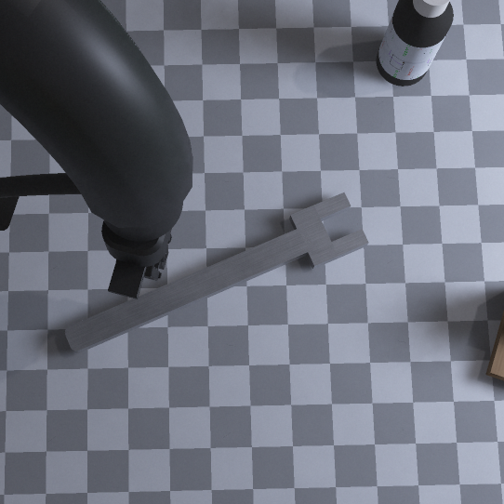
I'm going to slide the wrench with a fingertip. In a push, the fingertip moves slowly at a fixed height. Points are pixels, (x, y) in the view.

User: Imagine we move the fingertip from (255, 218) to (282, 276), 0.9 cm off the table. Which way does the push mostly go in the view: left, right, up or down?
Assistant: down

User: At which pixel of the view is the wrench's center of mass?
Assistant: (227, 274)

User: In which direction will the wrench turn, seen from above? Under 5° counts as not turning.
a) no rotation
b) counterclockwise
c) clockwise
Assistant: c
